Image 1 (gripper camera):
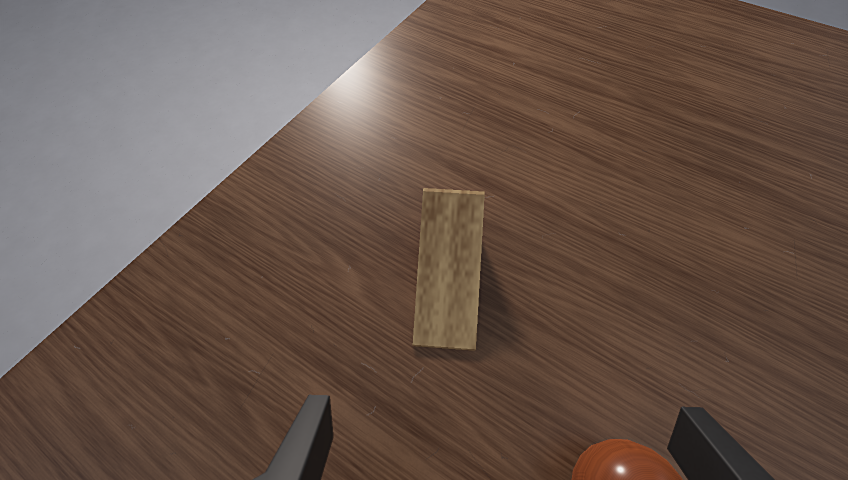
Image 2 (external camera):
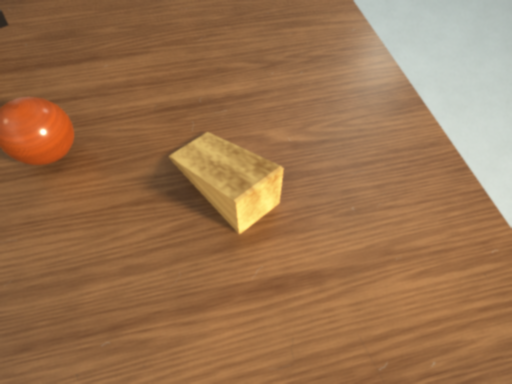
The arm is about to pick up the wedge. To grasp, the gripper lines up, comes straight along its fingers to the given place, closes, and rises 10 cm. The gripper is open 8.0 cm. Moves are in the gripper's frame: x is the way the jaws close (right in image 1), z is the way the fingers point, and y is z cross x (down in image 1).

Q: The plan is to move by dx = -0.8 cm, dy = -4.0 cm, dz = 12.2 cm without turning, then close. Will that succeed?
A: No

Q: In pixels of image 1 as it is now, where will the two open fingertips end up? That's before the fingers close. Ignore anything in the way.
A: (372, 163) and (531, 167)

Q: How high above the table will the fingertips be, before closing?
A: 4.6 cm
